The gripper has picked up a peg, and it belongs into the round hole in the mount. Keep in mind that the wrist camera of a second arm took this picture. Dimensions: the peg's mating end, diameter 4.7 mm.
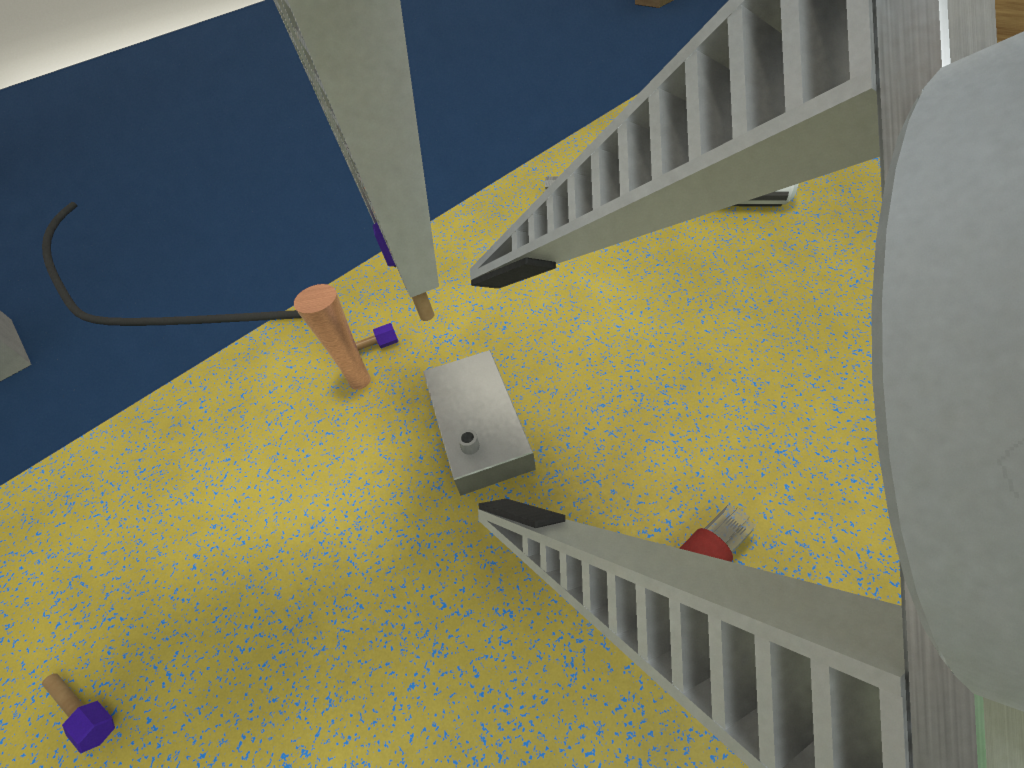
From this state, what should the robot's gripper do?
Tilt the peg's top 2.8° right and 5.5° towards the camera, pivoting on its leading end. Shift the peg 3.5 mm towards the camera. Then guide it straight in.
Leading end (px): (427, 317)
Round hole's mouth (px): (467, 437)
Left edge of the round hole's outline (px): (461, 439)
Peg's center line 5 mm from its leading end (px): (422, 304)
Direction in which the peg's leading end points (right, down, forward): [0.18, 0.68, 0.71]
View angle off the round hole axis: 34.7°
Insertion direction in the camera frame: [0.11, 0.63, 0.77]
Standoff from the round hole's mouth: 65.3 mm
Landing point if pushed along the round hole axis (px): (464, 431)
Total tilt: 6.1°
